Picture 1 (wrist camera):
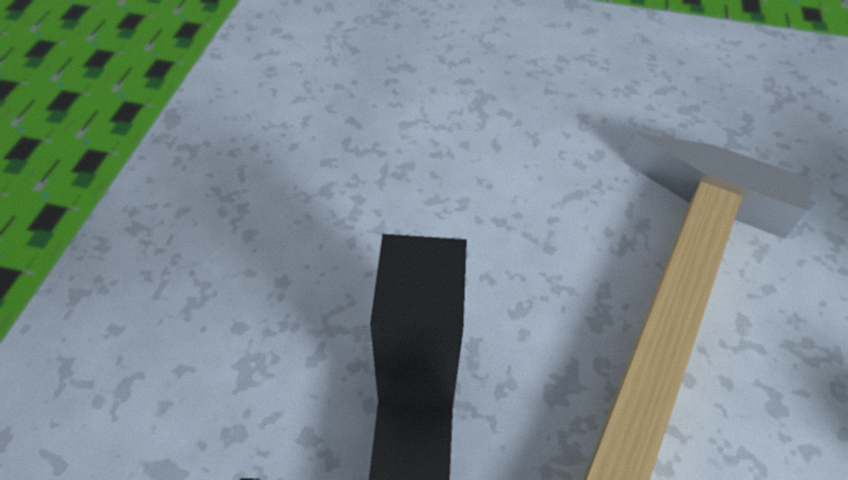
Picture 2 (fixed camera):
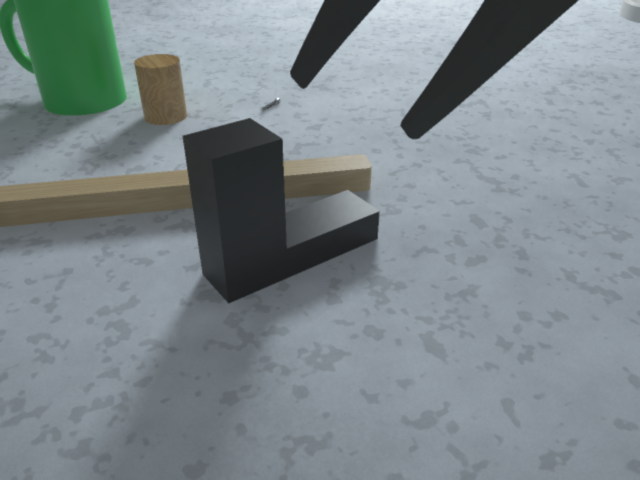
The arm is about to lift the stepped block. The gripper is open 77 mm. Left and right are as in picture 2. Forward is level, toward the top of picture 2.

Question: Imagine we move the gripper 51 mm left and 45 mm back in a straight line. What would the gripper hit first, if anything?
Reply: Nothing
